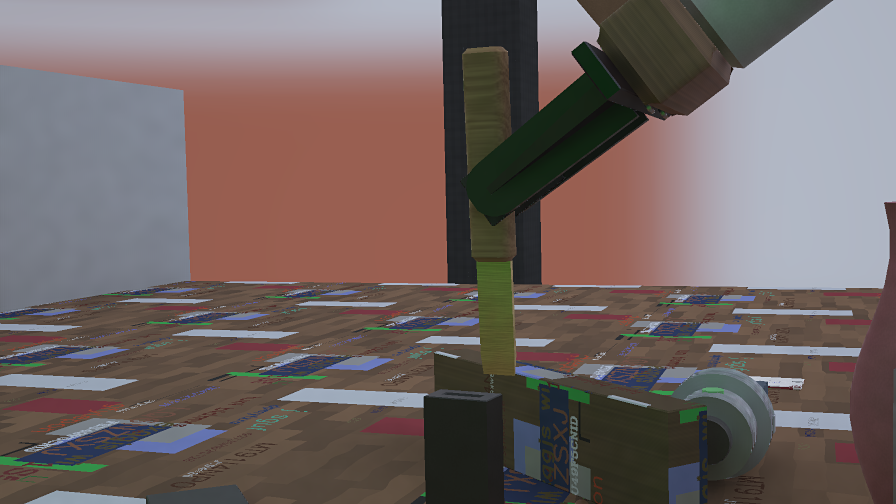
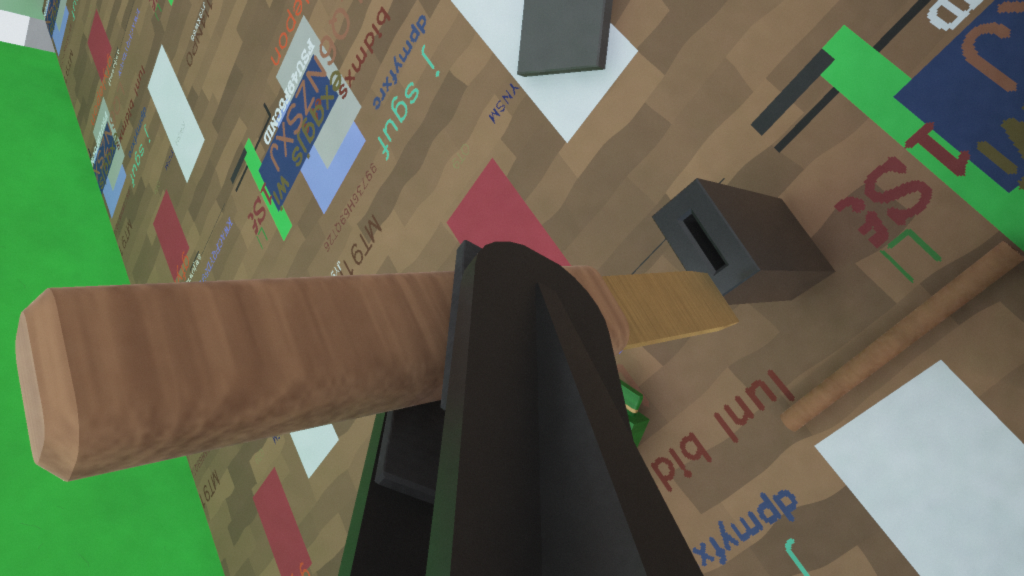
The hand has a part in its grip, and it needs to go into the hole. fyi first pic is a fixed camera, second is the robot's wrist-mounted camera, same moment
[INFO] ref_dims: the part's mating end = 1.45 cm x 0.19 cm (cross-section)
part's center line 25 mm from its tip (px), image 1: (496, 312)
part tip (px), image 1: (499, 374)
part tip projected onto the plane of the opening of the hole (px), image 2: (738, 297)
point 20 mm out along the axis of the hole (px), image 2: (661, 238)
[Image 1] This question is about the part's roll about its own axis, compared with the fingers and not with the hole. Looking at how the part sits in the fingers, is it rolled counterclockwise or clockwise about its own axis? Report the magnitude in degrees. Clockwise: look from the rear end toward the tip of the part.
6° clockwise
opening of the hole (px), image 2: (702, 241)
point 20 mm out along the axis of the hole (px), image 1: (461, 345)
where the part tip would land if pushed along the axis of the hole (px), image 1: (499, 397)
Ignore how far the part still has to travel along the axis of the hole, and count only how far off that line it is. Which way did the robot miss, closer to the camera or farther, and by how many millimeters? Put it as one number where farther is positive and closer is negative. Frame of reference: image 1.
-6.9 mm
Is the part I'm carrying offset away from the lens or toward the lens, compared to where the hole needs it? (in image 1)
It's offset toward the lens.
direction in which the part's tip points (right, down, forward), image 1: [0.05, 0.99, 0.12]
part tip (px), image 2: (721, 298)
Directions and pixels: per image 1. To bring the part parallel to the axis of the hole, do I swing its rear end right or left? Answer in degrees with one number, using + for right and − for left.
1
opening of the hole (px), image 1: (462, 394)
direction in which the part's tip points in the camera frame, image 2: [0.71, -0.05, 0.71]
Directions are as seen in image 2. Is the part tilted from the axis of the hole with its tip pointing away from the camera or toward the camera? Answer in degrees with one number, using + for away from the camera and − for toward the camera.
-3
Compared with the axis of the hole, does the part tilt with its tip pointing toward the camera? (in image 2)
yes
